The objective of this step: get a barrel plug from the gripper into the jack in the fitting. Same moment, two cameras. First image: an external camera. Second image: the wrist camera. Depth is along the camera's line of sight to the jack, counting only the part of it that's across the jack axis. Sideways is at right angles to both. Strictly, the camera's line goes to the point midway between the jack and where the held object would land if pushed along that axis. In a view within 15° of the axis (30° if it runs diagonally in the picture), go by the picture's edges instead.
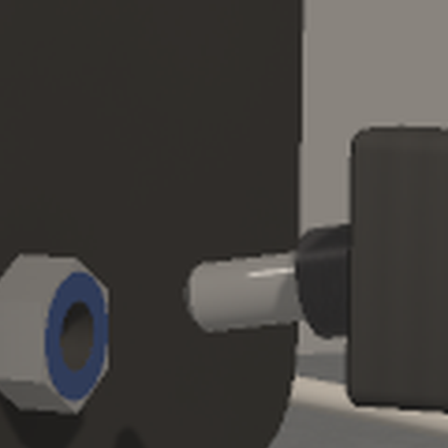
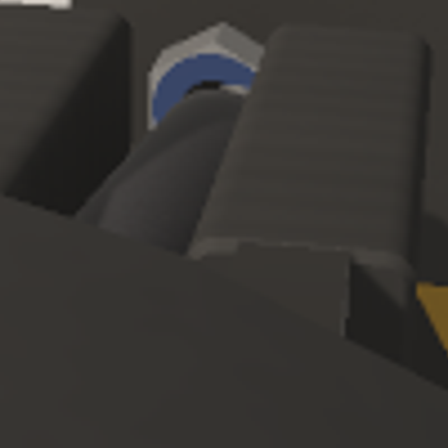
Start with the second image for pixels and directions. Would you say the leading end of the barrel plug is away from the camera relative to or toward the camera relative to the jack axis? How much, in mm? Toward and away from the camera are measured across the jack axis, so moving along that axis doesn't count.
Toward, 4.2 mm
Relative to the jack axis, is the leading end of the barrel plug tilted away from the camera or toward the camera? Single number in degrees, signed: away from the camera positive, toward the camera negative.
10
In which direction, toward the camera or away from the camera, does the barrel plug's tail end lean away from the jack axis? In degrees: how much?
Toward, 10 degrees
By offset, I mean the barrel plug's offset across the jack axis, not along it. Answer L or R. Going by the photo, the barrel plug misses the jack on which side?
R
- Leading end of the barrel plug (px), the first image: x=196, y=299
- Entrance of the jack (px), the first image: x=77, y=336
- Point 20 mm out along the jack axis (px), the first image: x=304, y=354
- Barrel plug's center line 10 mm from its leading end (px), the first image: x=308, y=285
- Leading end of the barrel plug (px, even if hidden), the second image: x=238, y=117
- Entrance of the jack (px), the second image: x=212, y=111
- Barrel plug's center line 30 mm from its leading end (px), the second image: x=169, y=220
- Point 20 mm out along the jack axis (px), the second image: x=169, y=212
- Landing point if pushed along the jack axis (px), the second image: x=253, y=78
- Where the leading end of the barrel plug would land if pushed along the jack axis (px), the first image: x=97, y=291
